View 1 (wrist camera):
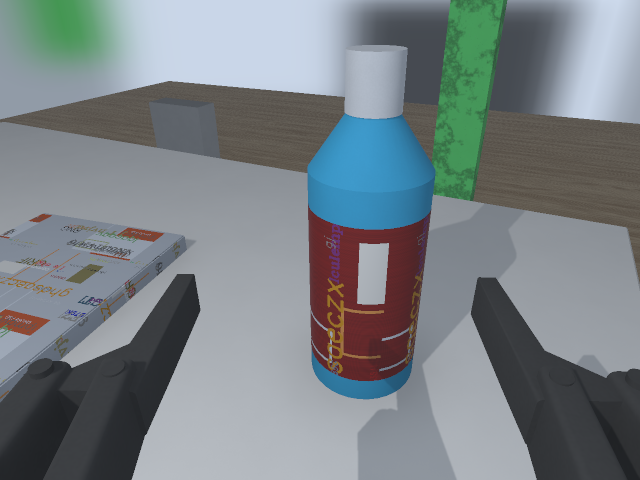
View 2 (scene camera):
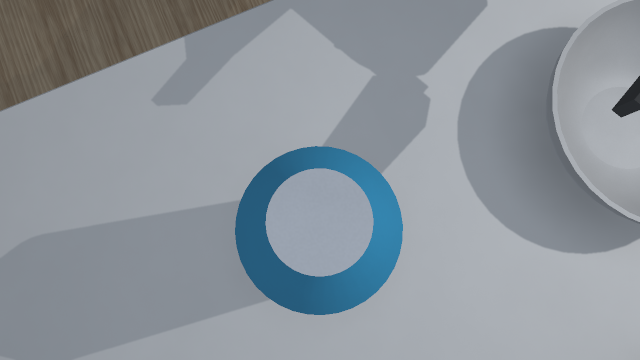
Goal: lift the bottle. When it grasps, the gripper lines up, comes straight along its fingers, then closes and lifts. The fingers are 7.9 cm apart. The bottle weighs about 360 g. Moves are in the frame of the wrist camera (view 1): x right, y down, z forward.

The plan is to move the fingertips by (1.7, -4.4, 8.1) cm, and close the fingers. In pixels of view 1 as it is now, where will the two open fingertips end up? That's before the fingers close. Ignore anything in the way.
(281, 179) and (451, 180)

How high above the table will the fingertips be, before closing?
13.5 cm

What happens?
It slips out as the fingers close.

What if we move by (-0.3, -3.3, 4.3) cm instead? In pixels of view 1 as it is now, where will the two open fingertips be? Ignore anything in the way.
(219, 194) and (426, 196)

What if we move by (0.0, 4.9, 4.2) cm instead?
(227, 407) and (435, 411)

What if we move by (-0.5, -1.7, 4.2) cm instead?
(214, 235) and (423, 237)

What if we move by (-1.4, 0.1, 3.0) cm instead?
(180, 286) and (403, 289)

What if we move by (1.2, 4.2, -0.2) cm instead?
(237, 441) and (518, 447)

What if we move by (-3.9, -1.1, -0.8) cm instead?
(44, 255) and (336, 258)

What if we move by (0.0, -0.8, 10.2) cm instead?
(251, 253) and (404, 254)
